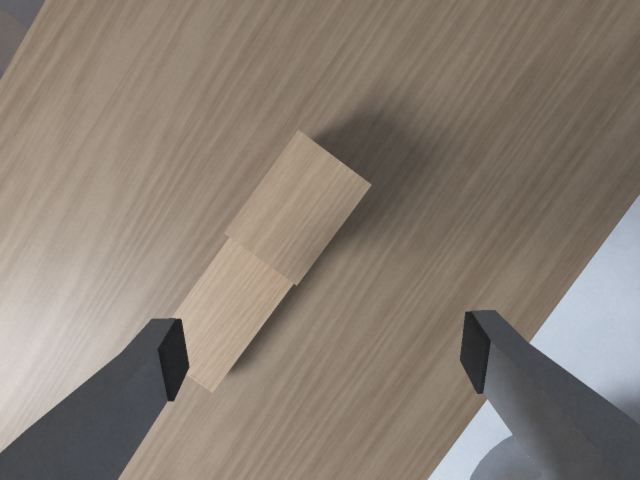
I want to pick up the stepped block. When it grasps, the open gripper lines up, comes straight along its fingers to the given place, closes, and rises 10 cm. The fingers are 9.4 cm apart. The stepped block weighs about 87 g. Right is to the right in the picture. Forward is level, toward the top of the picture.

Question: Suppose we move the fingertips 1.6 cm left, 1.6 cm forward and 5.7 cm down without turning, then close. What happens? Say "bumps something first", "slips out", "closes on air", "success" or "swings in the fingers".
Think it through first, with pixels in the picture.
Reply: Open fingertips: [190, 268] and [388, 263]
Their height above the table: 2.9 cm
Way in: clear.
The fingers overlap it by 1.3 cm from their tips.
They meet a corner or a slope.
That's too steep for friction to hold.
Answer: slips out

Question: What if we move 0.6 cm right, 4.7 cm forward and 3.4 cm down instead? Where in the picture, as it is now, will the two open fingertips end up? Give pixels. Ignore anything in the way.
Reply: [224, 204] and [453, 198]

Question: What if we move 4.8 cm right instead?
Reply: [326, 343] and [602, 336]

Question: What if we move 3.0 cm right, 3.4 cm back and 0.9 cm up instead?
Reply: [272, 454] and [560, 447]

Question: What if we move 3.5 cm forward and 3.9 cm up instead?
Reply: [128, 257] and [522, 246]

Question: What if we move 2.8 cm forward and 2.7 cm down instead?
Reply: [205, 250] and [441, 244]

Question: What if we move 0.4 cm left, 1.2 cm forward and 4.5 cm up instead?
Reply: [103, 359] and [512, 349]

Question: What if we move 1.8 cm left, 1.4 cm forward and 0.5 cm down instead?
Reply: [136, 298] and [405, 291]

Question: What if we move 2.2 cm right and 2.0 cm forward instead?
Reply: [250, 283] and [530, 276]
